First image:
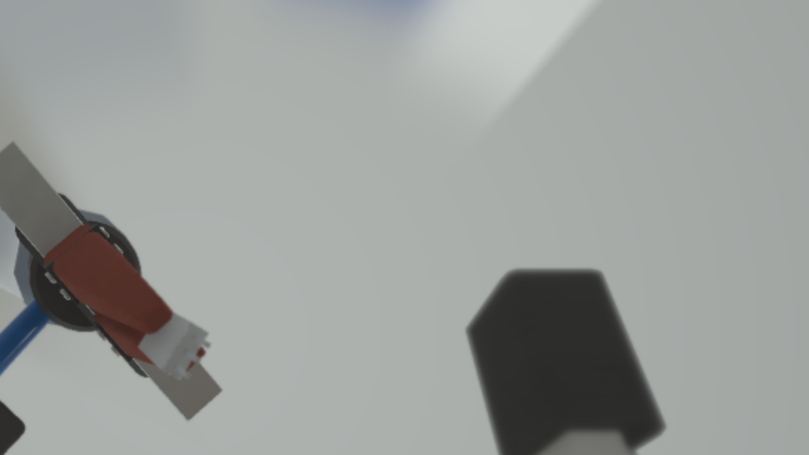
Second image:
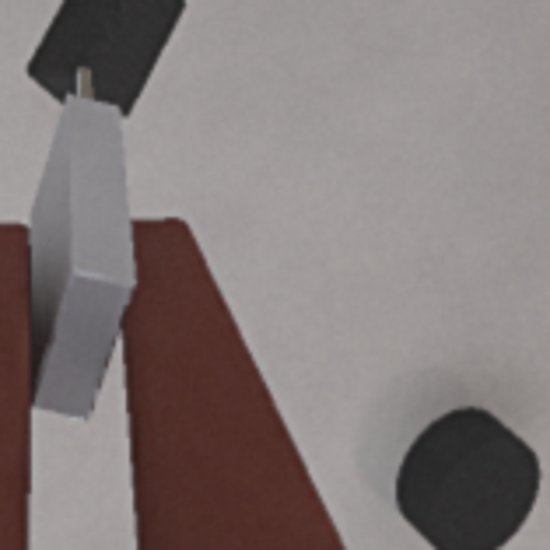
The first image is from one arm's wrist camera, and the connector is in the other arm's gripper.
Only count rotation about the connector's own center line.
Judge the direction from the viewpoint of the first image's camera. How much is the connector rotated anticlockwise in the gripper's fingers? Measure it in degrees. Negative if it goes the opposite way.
17.4
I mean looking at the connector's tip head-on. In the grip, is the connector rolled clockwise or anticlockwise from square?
anticlockwise
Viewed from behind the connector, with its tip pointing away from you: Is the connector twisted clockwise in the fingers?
yes
